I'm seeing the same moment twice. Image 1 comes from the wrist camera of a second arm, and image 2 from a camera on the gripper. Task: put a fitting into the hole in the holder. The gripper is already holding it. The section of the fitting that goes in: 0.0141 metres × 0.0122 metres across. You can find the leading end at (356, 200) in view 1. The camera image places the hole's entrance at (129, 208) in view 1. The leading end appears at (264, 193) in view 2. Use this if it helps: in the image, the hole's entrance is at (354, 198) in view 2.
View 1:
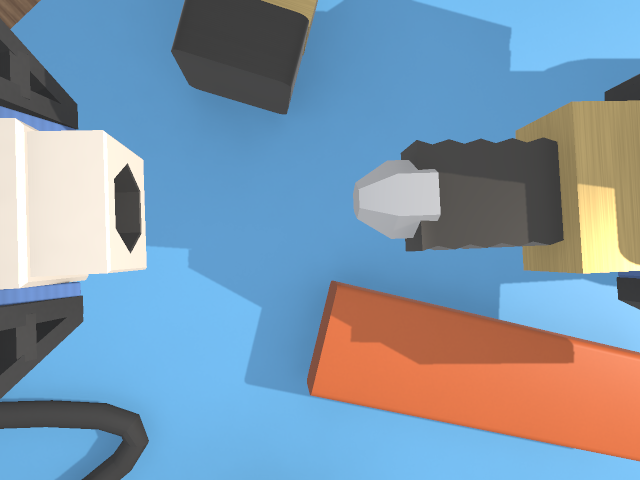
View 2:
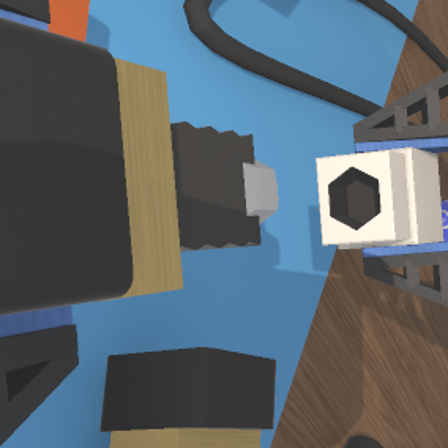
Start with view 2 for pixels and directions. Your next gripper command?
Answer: It's lined up and straight, so push it straight in.
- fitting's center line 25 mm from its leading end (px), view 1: (490, 196)
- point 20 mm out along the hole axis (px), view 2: (313, 196)
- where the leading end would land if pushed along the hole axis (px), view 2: (354, 198)
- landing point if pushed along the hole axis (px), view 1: (129, 208)
